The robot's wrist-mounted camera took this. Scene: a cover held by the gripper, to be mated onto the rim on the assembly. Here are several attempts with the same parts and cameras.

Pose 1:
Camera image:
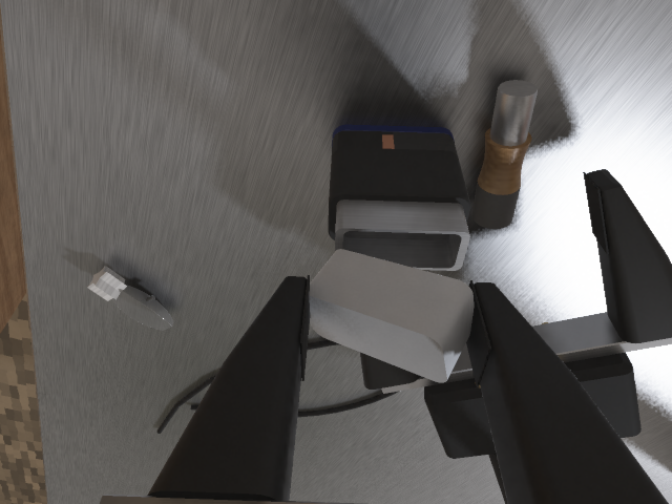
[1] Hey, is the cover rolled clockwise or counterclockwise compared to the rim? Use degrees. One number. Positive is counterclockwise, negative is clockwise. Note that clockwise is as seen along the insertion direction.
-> 15

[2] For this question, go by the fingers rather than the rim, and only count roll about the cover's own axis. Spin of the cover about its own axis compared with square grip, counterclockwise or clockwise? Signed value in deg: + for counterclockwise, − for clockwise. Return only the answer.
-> 17

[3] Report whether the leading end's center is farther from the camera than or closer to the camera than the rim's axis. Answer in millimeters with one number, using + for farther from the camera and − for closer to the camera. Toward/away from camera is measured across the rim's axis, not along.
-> 2.3

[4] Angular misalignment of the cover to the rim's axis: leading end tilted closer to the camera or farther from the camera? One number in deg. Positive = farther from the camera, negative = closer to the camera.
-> -2

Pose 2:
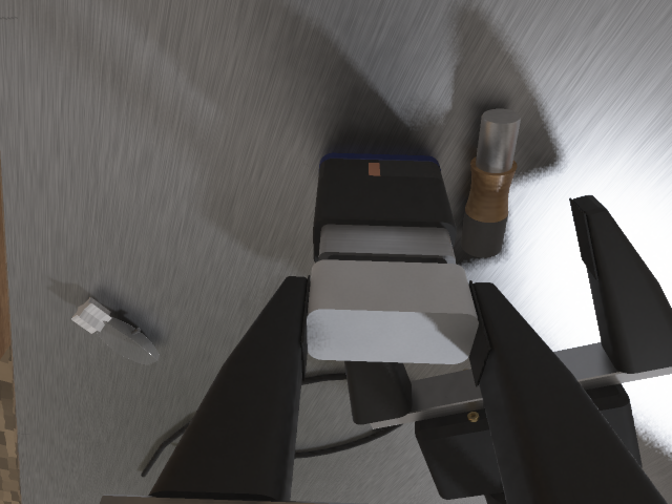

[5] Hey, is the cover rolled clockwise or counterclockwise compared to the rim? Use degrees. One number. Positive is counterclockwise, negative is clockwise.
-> 0

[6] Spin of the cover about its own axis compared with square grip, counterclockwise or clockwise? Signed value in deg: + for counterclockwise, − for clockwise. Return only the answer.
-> 0

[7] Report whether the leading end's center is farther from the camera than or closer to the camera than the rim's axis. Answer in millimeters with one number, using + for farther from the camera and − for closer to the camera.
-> 0.0

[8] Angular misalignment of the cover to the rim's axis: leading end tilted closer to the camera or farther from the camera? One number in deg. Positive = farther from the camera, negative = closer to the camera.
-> 0

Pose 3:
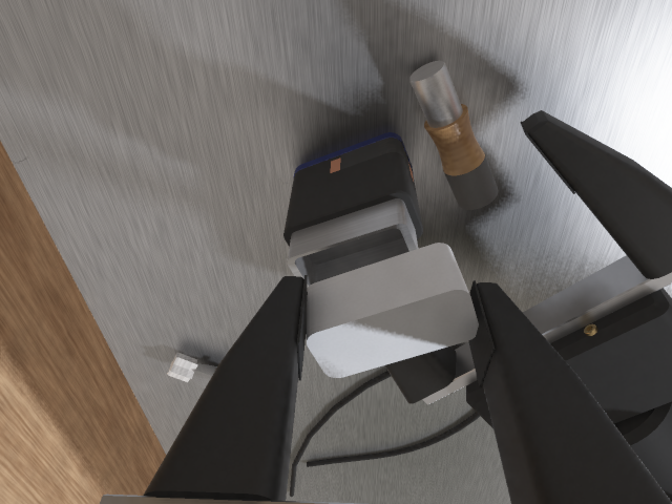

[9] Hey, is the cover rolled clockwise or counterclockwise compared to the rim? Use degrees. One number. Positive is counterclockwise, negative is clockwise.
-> -2

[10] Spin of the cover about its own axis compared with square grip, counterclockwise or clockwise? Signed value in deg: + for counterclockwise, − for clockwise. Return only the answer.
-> 22

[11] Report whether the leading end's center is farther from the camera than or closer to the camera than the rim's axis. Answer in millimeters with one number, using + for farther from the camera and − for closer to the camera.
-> -0.8

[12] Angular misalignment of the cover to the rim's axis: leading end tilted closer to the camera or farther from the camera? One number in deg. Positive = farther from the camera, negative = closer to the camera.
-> 1

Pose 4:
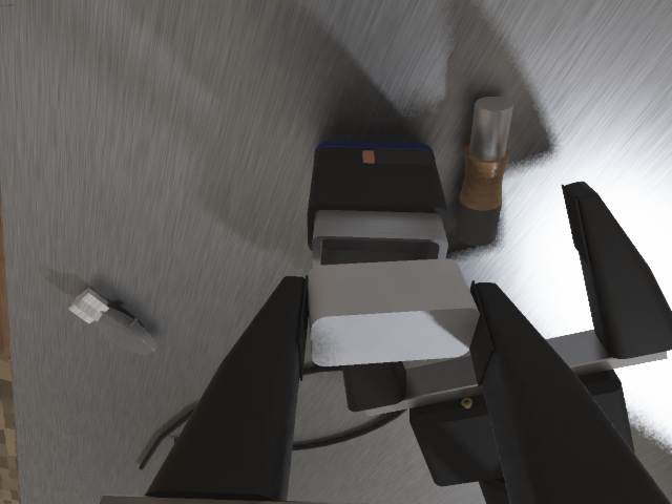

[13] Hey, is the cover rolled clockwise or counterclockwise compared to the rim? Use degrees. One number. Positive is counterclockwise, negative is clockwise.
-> 0

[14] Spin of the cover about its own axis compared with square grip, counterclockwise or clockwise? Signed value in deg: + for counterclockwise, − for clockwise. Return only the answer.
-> 0

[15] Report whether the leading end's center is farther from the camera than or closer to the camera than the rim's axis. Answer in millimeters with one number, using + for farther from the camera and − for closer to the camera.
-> 3.2

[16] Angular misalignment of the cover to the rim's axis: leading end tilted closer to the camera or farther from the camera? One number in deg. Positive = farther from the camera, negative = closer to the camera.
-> -2

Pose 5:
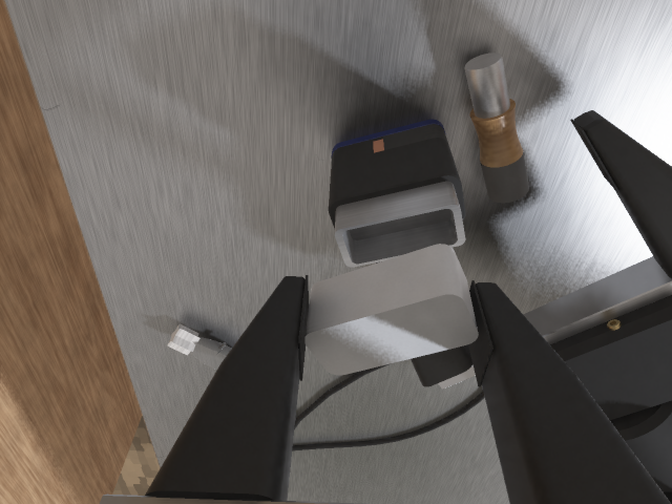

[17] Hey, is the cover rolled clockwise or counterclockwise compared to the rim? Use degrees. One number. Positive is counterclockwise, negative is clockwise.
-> 10

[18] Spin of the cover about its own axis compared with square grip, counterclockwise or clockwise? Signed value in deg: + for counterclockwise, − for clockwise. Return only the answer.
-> 27

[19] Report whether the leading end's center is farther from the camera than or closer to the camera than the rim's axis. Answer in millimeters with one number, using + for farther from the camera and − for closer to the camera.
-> 2.1

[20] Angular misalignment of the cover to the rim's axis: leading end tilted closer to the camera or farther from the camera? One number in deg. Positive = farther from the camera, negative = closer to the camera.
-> -1

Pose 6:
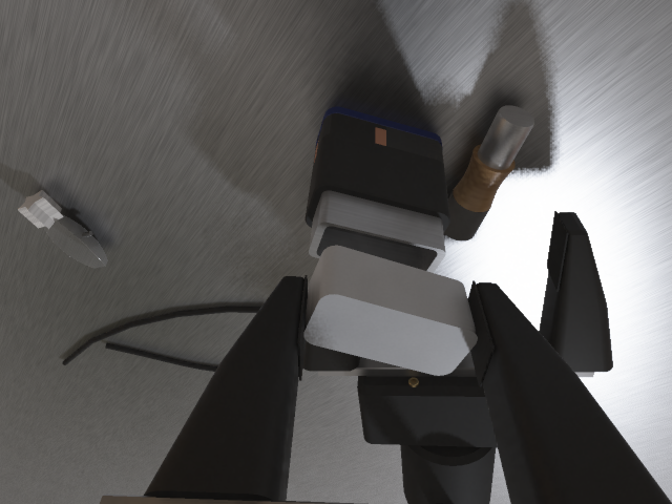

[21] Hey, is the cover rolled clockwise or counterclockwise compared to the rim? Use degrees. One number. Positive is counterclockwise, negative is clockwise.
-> -4

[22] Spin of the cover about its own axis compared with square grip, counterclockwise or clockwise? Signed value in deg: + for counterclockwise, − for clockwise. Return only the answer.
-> -18

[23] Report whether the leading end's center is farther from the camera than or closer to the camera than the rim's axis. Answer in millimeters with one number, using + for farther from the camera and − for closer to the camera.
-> 1.4

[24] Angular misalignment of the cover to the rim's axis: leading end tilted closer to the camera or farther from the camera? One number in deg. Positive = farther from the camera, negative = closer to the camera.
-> 10
